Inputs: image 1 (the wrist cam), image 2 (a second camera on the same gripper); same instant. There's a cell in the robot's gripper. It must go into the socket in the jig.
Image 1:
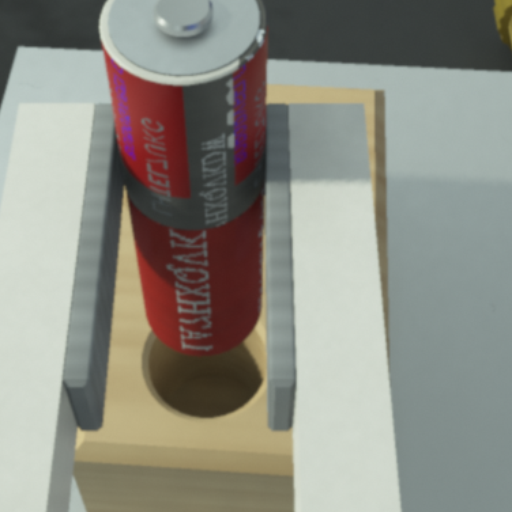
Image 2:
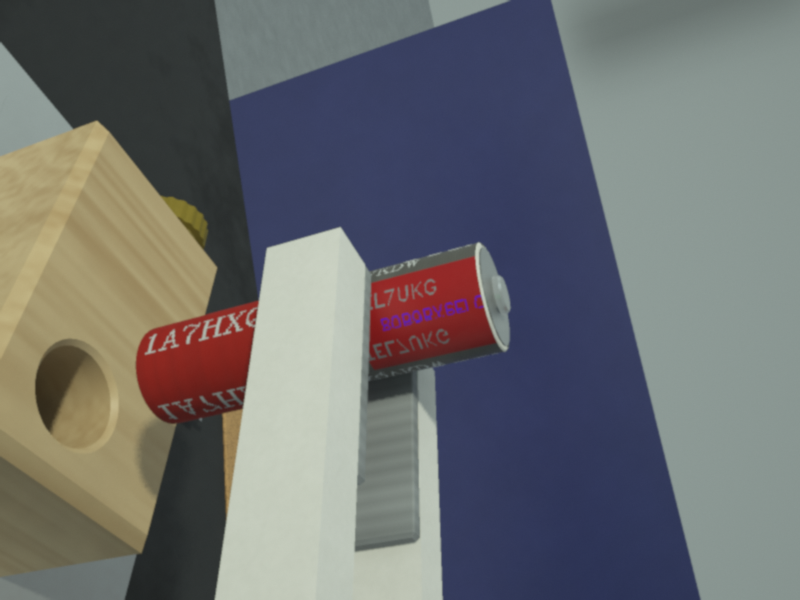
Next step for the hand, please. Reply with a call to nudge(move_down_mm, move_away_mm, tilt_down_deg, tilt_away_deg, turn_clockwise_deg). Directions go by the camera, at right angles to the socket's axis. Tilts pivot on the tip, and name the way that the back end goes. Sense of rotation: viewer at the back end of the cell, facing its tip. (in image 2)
nudge(-0.2, 0.2, 0, 0, 0)
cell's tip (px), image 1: (203, 303)
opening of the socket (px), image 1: (207, 358)
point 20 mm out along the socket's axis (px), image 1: (202, 283)
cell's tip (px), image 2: (165, 375)
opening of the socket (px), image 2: (79, 395)
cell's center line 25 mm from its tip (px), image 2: (319, 338)
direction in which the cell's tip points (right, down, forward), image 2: [-0.93, 0.23, 0.29]
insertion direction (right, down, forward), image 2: [-0.93, 0.23, 0.29]
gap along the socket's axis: 15.6 mm
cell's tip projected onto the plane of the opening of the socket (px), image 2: (79, 396)
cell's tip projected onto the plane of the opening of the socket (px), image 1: (207, 360)
